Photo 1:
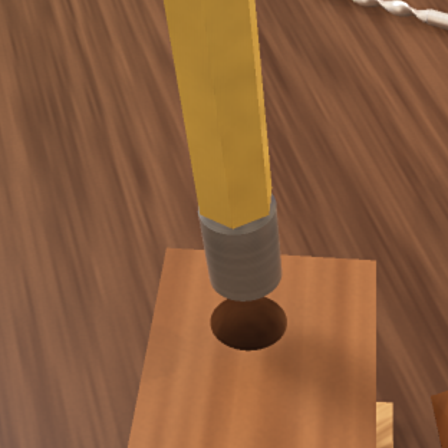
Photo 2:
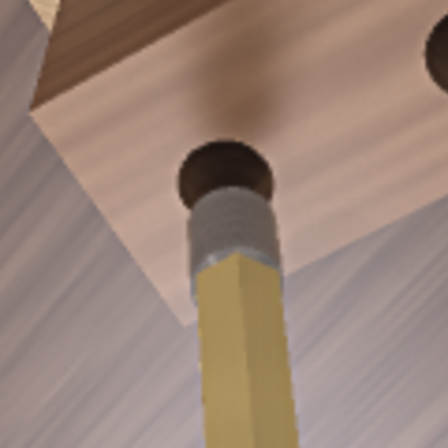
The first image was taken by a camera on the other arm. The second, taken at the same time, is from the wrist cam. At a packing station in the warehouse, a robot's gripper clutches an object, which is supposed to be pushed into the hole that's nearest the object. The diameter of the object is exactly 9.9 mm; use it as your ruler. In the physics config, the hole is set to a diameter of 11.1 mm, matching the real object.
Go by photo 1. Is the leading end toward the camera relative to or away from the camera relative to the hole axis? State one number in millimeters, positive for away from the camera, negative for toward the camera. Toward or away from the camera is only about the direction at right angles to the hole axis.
-1

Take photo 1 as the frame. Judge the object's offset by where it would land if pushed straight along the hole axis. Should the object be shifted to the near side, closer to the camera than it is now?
No

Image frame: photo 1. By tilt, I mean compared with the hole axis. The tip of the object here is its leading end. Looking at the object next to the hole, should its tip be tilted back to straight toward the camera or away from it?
Its tip should be tilted back toward the camera.

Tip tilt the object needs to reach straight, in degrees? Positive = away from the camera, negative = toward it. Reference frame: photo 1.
-2°

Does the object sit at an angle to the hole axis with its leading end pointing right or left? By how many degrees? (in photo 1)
right, 5°

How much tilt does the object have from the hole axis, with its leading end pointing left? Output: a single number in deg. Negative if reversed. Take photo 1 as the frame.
-5
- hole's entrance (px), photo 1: (248, 321)
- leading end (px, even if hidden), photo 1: (246, 279)
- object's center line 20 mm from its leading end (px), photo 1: (231, 164)
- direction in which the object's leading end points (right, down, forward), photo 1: [0.03, 0.60, 0.80]
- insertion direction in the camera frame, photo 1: [-0.05, 0.63, 0.77]
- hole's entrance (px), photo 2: (225, 184)
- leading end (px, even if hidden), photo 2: (231, 222)
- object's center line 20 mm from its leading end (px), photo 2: (240, 323)
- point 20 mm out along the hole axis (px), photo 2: (219, 271)
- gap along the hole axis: 10 mm
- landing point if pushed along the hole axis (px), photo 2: (234, 181)
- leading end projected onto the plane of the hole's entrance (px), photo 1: (246, 327)

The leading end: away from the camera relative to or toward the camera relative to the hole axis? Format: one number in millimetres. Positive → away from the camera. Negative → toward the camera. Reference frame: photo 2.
0

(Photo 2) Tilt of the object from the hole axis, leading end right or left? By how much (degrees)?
left, 5°
